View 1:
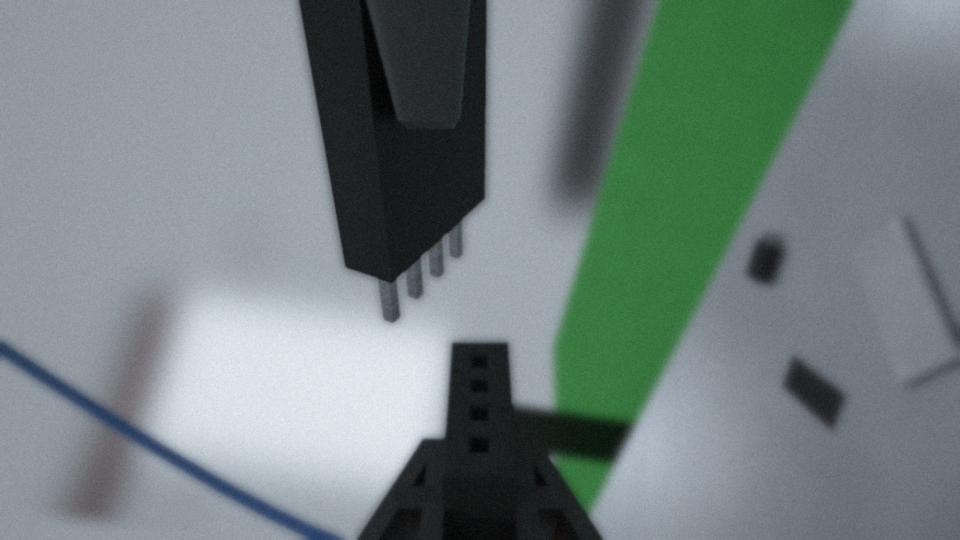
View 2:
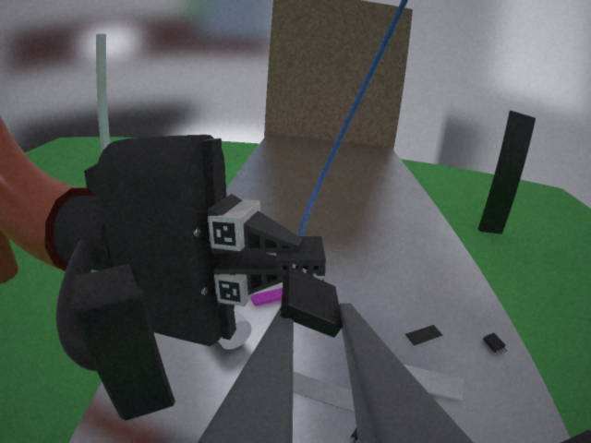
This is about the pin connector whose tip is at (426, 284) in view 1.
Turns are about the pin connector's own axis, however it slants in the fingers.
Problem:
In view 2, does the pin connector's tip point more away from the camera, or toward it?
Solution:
away

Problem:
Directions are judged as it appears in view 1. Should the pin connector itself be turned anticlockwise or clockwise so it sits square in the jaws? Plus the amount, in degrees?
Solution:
anticlockwise, 27.2°

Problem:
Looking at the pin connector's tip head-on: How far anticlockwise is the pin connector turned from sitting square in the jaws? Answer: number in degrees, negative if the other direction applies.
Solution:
27.2
